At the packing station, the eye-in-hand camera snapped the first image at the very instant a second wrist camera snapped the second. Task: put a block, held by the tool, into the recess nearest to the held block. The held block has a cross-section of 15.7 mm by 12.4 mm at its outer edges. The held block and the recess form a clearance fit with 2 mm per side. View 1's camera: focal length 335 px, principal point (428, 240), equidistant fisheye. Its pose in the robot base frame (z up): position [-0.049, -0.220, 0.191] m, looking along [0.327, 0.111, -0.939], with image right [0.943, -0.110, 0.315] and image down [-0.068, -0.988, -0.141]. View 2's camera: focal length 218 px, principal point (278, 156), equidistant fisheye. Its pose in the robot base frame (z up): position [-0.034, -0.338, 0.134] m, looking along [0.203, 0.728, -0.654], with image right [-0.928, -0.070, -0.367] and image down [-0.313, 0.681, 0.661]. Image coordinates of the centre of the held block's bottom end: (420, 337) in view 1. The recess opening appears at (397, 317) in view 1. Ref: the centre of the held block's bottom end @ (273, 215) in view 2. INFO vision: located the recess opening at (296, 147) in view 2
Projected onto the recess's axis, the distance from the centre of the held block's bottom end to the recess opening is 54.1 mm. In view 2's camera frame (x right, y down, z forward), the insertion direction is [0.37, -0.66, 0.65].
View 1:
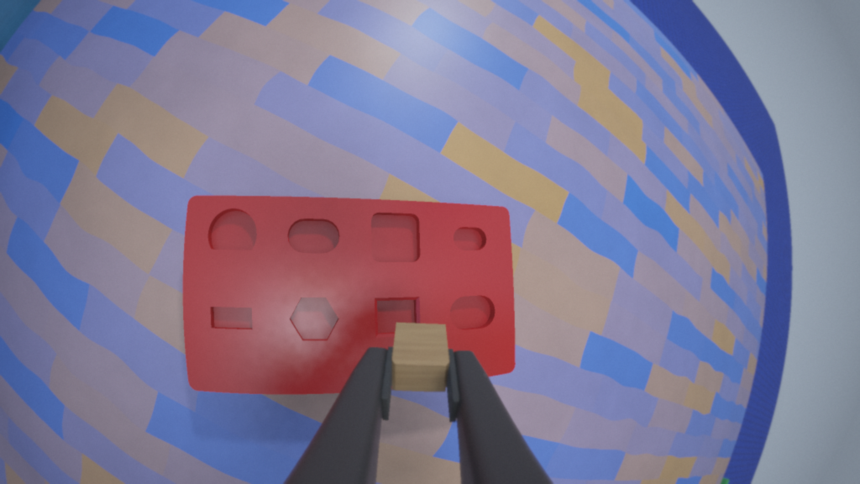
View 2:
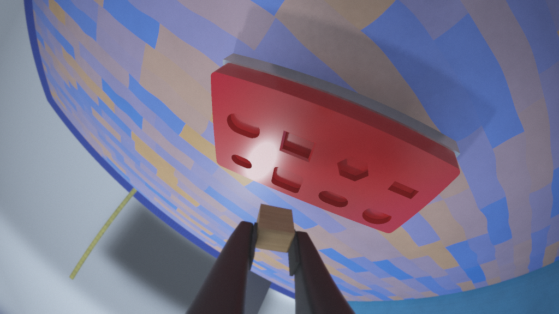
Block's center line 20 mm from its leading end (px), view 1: (419, 378)
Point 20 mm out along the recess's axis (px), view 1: (408, 320)
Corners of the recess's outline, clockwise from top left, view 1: (377, 301), (416, 299), (417, 332), (378, 334)
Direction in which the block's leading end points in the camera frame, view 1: [-0.02, -0.35, 0.94]
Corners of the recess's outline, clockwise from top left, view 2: (285, 132), (313, 143), (307, 160), (281, 149)
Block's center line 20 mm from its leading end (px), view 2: (273, 242)
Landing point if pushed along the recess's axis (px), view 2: (304, 147)
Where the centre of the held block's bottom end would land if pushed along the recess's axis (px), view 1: (387, 322)
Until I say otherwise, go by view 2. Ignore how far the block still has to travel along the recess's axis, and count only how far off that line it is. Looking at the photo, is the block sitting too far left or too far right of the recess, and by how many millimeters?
Too far right, 4.9 mm
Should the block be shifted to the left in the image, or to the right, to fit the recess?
It should be shifted to the left.
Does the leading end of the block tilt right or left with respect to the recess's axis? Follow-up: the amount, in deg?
Left, 13°
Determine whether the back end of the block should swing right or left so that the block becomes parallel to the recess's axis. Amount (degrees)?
Left, 13°
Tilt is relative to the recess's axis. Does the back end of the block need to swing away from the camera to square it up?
Yes
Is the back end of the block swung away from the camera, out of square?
No
